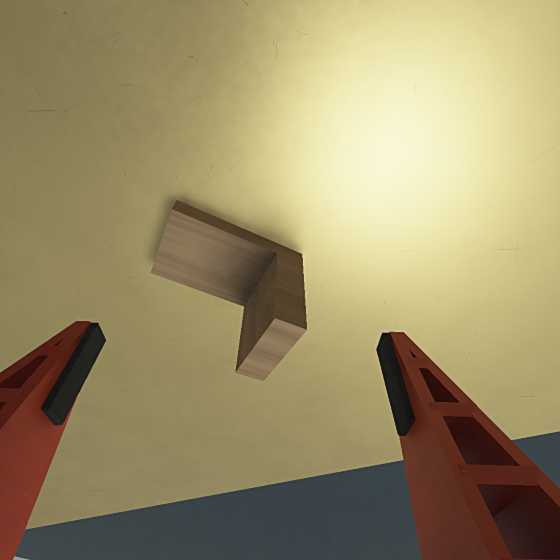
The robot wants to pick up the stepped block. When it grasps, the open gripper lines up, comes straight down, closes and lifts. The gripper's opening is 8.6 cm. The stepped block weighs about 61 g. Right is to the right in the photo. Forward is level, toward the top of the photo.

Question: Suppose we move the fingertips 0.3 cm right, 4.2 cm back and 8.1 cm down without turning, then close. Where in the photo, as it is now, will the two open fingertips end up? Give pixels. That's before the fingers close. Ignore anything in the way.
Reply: (191, 271) and (340, 277)

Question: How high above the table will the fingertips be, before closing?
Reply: 3.1 cm

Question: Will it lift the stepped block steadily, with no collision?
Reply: Yes.

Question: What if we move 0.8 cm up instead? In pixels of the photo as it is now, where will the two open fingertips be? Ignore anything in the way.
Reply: (92, 350) and (383, 360)

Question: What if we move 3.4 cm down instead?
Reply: (139, 264) and (360, 272)
